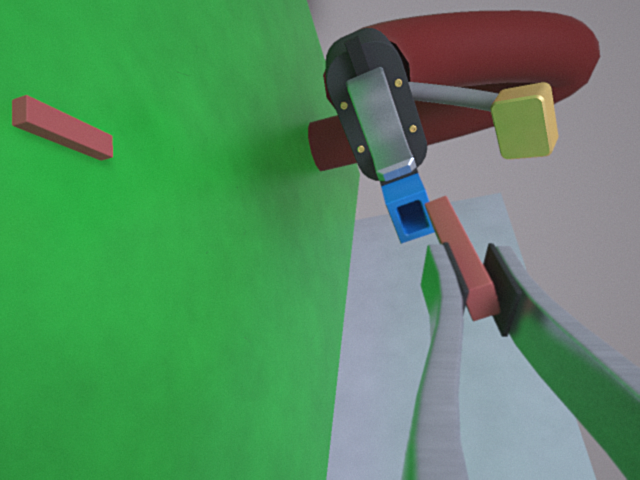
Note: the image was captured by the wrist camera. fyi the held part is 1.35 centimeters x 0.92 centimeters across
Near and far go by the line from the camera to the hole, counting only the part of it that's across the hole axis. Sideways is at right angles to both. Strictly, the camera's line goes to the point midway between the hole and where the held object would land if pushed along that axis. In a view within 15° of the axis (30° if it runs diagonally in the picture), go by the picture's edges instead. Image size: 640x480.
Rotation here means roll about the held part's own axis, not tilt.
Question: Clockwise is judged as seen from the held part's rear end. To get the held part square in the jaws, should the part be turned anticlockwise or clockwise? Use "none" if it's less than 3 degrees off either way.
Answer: clockwise
